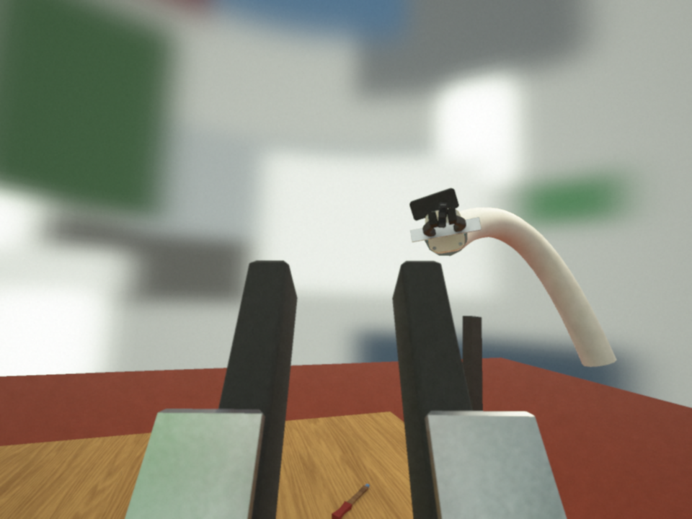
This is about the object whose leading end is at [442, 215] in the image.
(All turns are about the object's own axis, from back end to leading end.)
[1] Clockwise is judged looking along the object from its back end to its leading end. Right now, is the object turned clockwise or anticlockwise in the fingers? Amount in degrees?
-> anticlockwise, 13.3°
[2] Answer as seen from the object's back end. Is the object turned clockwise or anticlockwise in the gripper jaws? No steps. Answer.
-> anticlockwise
